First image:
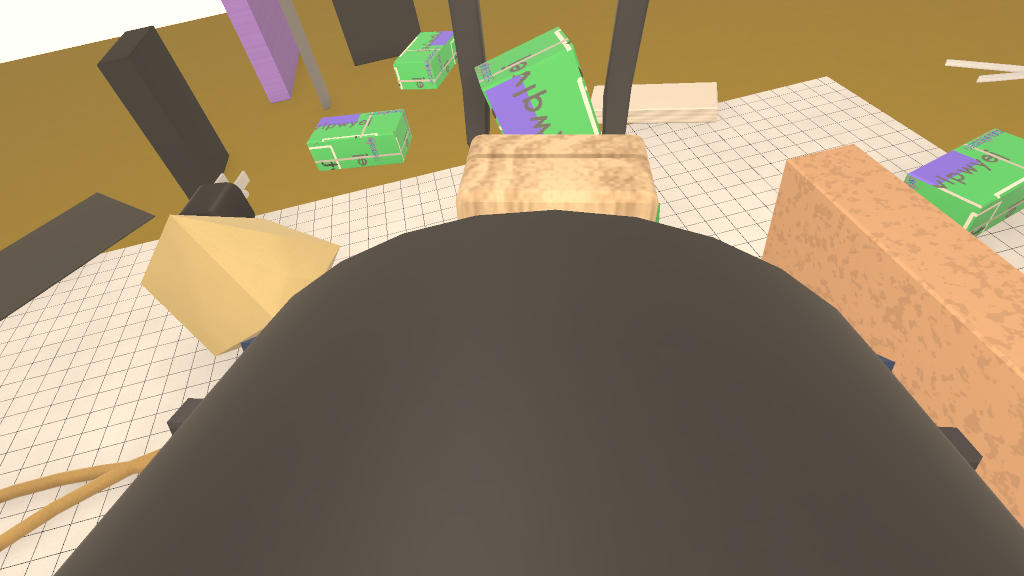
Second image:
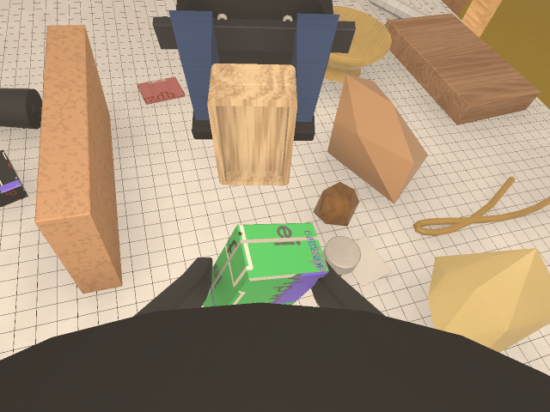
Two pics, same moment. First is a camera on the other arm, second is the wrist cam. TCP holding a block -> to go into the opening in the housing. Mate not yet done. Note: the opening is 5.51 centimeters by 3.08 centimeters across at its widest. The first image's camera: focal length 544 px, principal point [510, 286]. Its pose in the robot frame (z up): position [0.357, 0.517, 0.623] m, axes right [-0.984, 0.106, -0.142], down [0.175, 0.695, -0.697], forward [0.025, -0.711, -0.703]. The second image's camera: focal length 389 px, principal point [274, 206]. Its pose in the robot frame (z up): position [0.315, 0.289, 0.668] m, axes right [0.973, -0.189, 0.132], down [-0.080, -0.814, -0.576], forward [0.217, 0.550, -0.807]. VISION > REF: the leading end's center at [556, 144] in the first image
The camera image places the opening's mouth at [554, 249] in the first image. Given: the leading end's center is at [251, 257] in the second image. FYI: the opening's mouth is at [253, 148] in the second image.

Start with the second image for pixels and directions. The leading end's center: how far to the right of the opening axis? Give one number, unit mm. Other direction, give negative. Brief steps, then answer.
Leading end at [251, 257], opening at [253, 148]
Gap along the axis ≈ 56.2 mm
Pushed straight in, it lands at [253, 148]
Its miss has a component of 0.0 px right
Scale that way ≈ 2.1 px/mm
Offset = 0.0 / 2.1 = 0.0 mm
=> 0.0

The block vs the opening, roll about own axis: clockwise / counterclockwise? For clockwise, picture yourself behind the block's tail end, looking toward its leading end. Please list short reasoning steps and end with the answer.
Across its leading end, its midline runs from [217, 259] to [282, 255]
Matched to the opening, that would run from [216, 265] to [285, 249]
So it's rolled about 20° clockwise
=> clockwise

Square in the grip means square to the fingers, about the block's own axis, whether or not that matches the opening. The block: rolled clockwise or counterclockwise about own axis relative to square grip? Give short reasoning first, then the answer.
Across its leading end, its midline runs from [217, 259] to [282, 255]
Square in the fingers, that would run from [216, 265] to [285, 249]
So it's rolled about 20° clockwise
=> clockwise

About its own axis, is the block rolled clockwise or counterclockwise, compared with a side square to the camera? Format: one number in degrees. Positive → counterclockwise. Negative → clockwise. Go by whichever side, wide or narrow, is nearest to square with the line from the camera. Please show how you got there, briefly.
Across its leading end, its midline runs from [217, 259] to [282, 255]
Square to the camera, that would run from [216, 266] to [285, 248]
So it's rolled about 25° clockwise
=> -25

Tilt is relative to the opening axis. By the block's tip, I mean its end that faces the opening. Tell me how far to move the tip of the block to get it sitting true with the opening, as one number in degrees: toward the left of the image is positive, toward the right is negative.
-14°

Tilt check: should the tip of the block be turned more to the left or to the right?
right
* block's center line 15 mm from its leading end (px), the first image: [546, 124]
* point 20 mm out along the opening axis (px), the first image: [555, 205]
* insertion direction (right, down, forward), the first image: [-0.07, 0.66, -0.75]
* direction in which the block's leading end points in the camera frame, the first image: [0.16, 0.65, -0.75]
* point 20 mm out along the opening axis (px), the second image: [252, 183]
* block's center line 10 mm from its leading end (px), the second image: [256, 280]
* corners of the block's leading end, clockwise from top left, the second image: [237, 224], [309, 222], [260, 280], [201, 286]
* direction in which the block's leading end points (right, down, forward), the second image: [-0.25, -0.83, 0.49]
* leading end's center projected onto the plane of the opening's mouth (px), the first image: [554, 249]
